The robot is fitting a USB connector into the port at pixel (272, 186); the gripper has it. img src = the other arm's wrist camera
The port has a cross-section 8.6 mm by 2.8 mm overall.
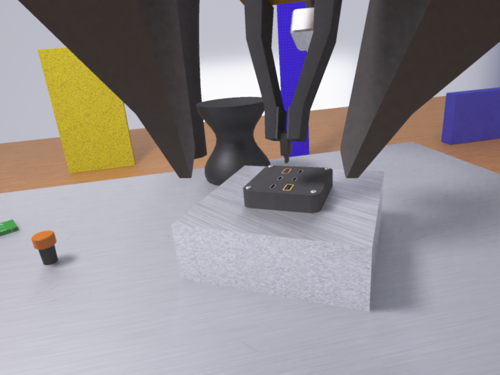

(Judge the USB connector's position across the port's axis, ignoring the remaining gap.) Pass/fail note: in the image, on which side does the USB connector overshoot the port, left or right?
Right
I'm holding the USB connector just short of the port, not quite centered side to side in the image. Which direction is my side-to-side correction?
Leftward.
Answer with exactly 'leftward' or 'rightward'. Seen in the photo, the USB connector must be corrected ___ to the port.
leftward
